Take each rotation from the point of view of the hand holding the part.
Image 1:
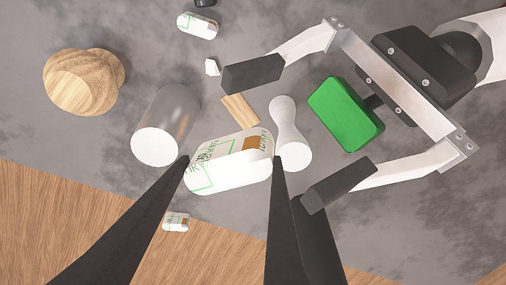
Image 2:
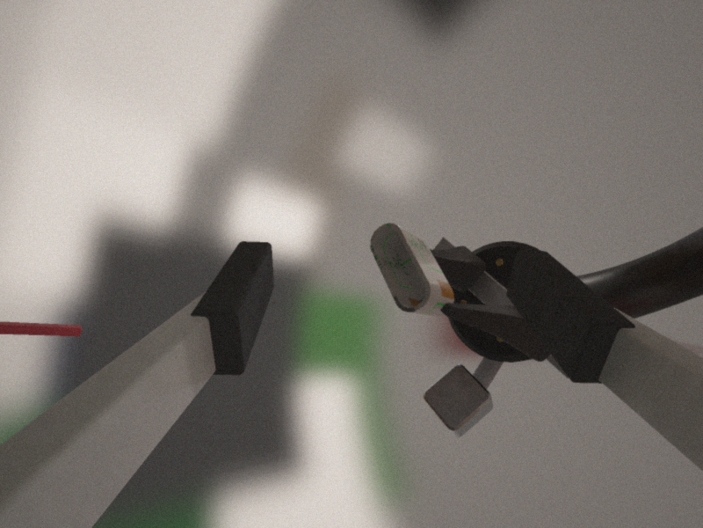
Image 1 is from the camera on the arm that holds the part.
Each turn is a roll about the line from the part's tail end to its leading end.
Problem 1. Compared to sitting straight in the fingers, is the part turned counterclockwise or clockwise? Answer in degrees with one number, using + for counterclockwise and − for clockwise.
17
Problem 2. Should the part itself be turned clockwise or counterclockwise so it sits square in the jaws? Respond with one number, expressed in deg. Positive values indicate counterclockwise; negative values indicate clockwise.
-17
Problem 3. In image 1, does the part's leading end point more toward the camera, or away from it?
Away
